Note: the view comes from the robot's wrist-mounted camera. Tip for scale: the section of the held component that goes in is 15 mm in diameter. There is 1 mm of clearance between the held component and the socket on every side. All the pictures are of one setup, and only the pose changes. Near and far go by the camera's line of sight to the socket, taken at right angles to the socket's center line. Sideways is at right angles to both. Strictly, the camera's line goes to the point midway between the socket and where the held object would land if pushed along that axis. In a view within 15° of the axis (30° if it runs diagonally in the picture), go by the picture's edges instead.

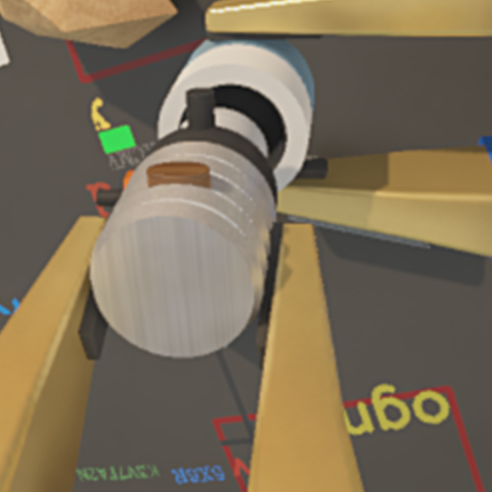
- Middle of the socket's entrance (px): (232, 135)
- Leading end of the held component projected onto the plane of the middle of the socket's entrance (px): (227, 135)
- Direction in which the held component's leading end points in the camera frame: [0.08, -0.27, 0.96]

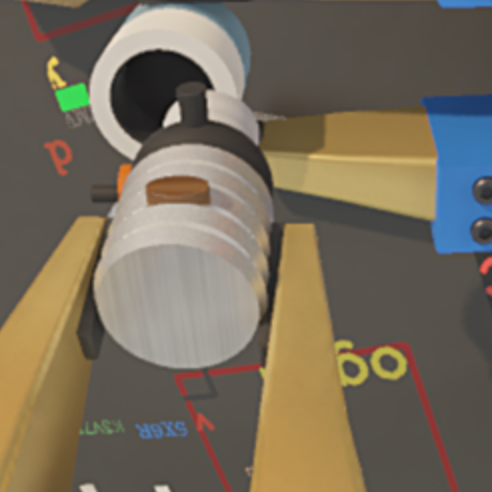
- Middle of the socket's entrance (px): (162, 100)
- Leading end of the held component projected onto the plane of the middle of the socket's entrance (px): (218, 110)
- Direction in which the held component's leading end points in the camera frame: [0.03, -0.41, 0.91]

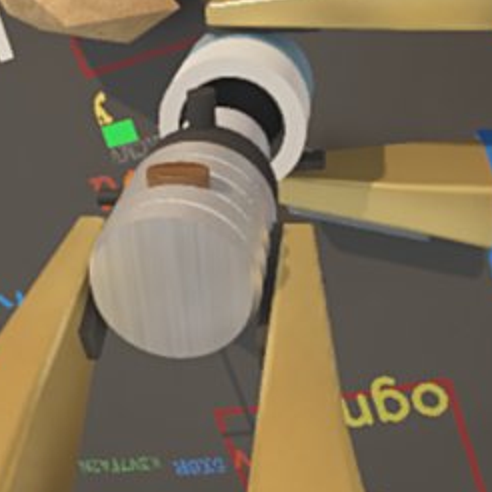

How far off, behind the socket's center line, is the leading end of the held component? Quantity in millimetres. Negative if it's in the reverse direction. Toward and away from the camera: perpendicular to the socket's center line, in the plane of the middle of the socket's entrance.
0.0
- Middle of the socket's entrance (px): (231, 127)
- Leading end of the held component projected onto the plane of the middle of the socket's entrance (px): (231, 127)
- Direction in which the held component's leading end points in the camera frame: [0.09, -0.28, 0.96]

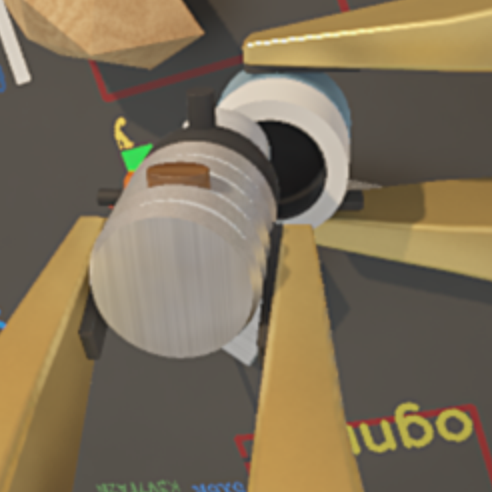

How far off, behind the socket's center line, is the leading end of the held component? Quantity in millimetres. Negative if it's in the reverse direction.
-3.0
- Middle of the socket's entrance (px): (272, 171)
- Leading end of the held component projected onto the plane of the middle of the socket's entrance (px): (226, 140)
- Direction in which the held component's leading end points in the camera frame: [0.09, -0.28, 0.96]

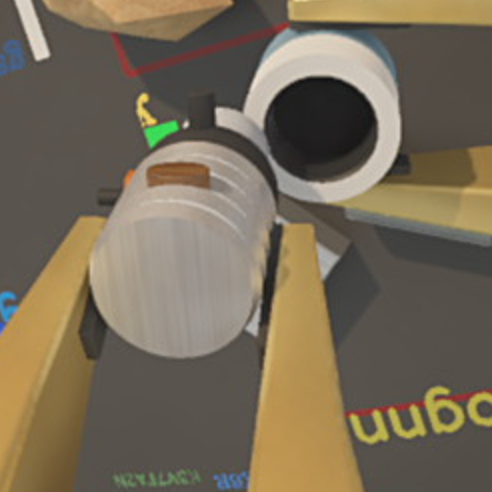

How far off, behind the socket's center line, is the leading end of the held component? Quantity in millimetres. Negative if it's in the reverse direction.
7.2
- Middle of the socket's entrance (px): (320, 130)
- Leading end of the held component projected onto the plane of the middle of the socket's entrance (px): (223, 148)
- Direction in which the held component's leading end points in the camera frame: [0.09, -0.28, 0.96]

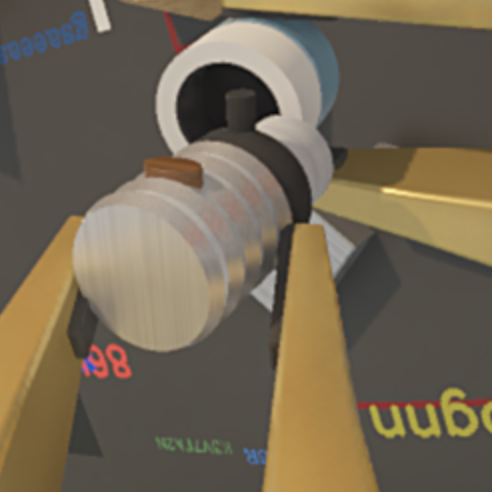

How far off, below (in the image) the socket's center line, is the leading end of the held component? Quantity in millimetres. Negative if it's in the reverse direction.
5.2
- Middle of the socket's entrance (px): (227, 116)
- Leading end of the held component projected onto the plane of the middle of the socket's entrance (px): (294, 154)
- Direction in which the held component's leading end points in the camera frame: [0.42, -0.23, 0.88]

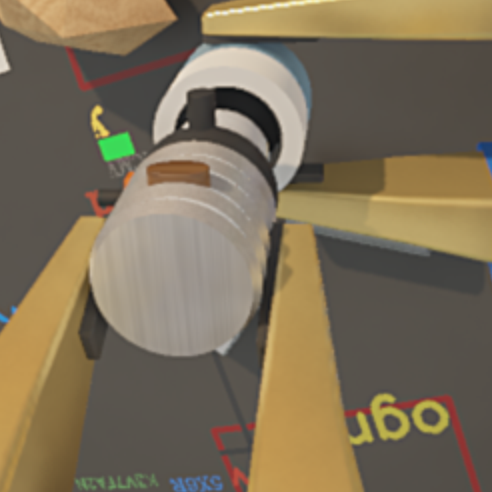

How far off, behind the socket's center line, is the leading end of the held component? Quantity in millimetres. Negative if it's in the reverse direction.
0.1
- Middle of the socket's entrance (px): (227, 138)
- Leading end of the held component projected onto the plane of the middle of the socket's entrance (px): (228, 139)
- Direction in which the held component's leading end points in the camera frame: [0.08, -0.26, 0.96]

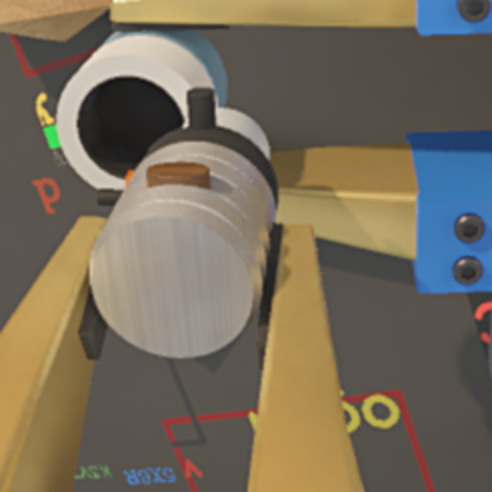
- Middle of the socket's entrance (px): (131, 129)
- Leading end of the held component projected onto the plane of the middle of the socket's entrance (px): (222, 150)
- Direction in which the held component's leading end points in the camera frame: [0.09, -0.28, 0.96]
